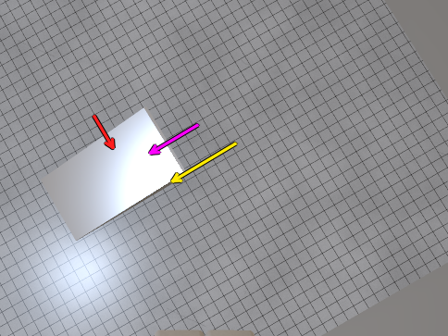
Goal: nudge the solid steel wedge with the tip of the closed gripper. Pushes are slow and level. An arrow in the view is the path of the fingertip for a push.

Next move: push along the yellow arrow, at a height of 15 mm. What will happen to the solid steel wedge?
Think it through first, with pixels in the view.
The push goes from [235, 143] to [172, 181].
In the view, it goes mostly left.
The center of mass is at [125, 168].
The push's line passes below the center of mass.
Pushing left, below the center of mass, turns it clockwise.
Answer: It slides, and turns clockwise by about 20° (seen from above).
